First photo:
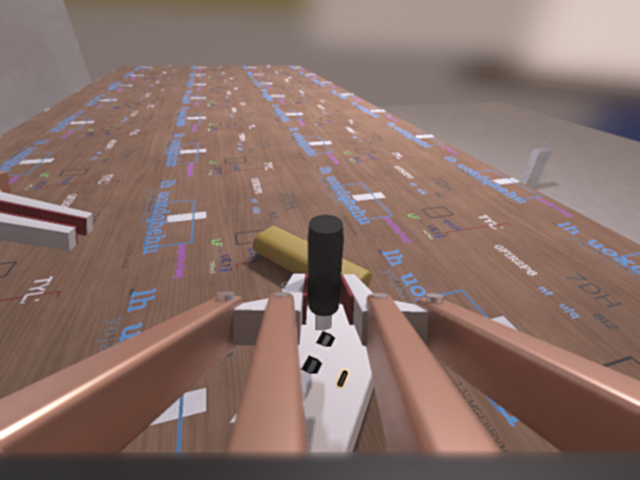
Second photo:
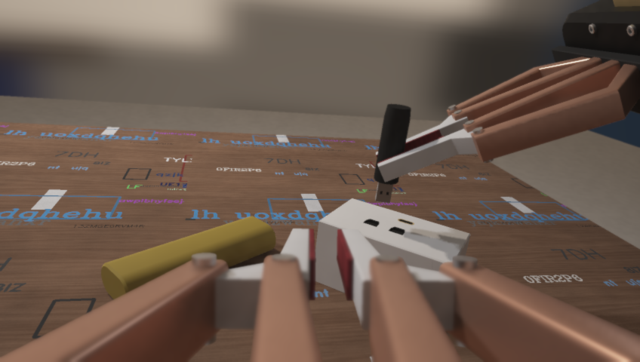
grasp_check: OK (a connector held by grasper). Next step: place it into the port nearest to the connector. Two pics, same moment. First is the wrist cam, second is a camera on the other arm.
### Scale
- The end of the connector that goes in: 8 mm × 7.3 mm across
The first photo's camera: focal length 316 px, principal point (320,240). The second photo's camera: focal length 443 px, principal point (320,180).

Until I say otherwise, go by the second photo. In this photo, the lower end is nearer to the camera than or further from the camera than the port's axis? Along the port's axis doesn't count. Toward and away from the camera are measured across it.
Nearer

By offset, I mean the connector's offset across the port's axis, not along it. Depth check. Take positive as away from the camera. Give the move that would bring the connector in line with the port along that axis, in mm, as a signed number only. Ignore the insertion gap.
+2

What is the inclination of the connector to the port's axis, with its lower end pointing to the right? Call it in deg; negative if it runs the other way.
-1

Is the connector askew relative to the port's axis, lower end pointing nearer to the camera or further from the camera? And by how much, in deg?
Further, 1°

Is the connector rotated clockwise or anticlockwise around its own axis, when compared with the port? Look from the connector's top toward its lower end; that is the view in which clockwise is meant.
Anticlockwise

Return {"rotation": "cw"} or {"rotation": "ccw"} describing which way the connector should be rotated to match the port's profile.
{"rotation": "cw"}

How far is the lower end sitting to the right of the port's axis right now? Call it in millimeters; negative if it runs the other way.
4

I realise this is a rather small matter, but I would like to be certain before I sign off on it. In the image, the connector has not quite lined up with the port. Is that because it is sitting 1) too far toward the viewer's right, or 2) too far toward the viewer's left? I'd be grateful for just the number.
1
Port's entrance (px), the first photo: (326,339)
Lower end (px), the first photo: (323,323)
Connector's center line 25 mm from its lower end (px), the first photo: (324,282)
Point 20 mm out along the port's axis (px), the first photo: (327,311)
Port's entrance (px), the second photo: (372,222)
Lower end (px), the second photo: (382,199)
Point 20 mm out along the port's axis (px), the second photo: (377,190)
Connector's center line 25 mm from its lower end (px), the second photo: (389,158)
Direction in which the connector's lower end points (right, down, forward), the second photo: [-0.11, 0.92, 0.36]
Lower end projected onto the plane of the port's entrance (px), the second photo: (378,224)
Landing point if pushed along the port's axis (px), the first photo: (322,345)
